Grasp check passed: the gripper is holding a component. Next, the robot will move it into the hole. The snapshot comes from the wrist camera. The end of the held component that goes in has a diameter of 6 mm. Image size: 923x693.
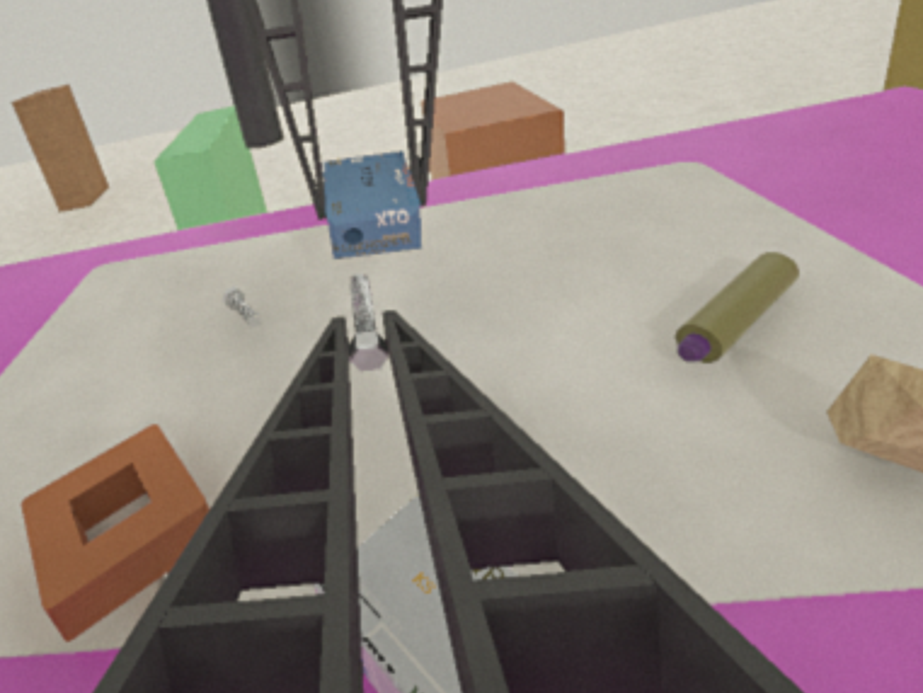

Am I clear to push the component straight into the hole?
Yes. It's lined up and straight, so slide it straight in.
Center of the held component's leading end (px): [359, 280]
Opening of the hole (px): [353, 236]
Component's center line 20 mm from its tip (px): [365, 328]
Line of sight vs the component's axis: 40.3 degrees
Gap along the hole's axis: 22.5 mm
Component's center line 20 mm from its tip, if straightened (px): [365, 328]
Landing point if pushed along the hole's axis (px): [353, 236]
